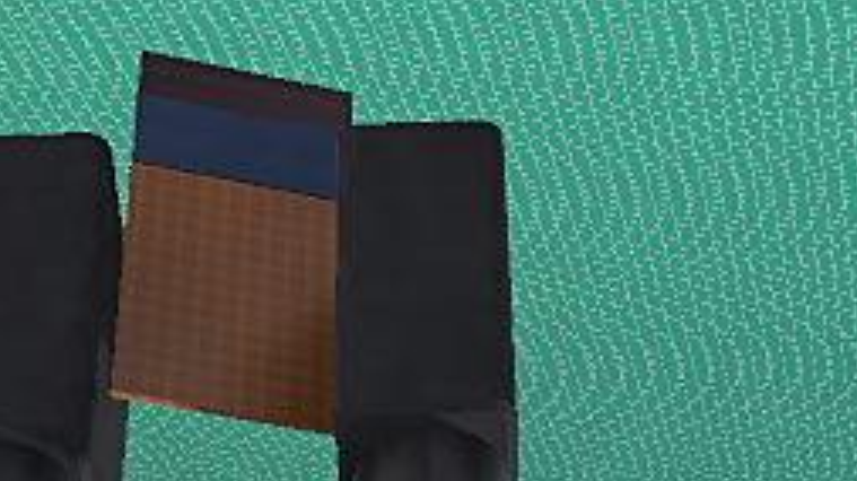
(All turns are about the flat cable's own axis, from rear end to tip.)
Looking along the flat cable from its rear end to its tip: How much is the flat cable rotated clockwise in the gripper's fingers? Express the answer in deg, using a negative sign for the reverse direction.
18
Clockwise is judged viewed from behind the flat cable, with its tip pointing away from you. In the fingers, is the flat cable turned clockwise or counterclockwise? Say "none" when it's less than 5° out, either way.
clockwise
